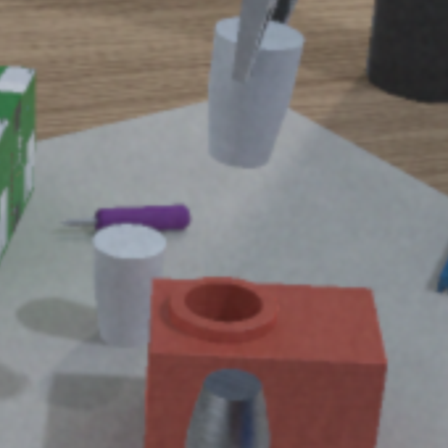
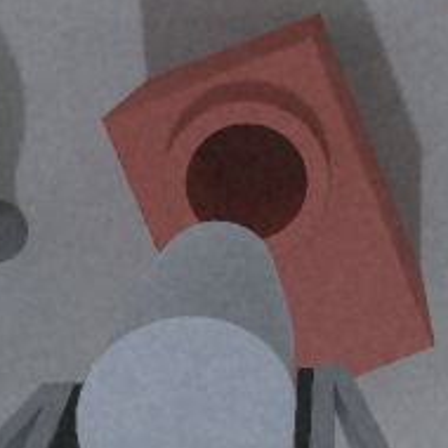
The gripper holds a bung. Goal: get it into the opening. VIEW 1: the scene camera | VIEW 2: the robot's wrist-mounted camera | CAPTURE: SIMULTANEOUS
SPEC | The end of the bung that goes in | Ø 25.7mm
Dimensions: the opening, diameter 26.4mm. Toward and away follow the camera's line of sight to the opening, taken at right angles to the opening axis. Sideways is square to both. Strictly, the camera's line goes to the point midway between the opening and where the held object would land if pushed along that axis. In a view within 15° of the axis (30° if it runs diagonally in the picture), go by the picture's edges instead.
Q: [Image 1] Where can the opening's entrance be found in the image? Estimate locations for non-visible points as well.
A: x=223, y=302

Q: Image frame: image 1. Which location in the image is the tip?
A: x=238, y=155

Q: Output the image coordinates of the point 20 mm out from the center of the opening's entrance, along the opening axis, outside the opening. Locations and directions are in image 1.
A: x=228, y=249

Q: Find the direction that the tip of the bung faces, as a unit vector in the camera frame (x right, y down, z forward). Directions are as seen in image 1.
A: [-0.13, 0.85, 0.50]

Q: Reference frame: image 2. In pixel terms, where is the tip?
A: x=215, y=277

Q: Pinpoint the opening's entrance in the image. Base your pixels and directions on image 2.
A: x=246, y=182

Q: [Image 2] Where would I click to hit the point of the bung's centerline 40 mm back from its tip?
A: x=188, y=415

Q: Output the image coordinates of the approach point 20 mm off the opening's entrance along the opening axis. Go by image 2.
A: x=236, y=210

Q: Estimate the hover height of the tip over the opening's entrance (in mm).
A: 53.8 mm

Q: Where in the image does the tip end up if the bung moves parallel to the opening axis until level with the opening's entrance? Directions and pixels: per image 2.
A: x=248, y=186

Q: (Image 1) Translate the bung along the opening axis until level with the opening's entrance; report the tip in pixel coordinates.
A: x=226, y=302

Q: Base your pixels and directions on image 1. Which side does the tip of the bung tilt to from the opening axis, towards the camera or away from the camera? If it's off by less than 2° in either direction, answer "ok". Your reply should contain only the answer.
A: ok

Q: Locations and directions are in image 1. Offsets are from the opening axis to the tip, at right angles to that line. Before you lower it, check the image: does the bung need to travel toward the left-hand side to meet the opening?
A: Yes

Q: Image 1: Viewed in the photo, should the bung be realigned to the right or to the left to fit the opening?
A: Left

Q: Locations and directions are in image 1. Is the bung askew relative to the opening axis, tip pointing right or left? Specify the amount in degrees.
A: left, 4.7°
